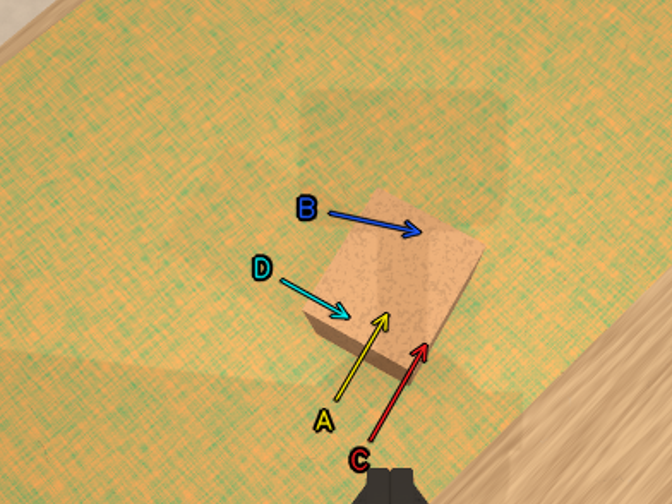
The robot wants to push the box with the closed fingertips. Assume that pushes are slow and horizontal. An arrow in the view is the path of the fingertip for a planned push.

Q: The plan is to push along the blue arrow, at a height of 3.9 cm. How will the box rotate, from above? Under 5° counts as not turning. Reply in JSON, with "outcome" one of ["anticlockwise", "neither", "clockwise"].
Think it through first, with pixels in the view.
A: The push goes from [330, 213] to [418, 232].
In the view, it goes mostly right.
The center of mass is at [394, 293]. Projected to the push's height, it's at [394, 284].
The push's line passes above the center of mass.
Pushing right, above the center of mass, turns it clockwise.
Answer: {"outcome": "clockwise"}
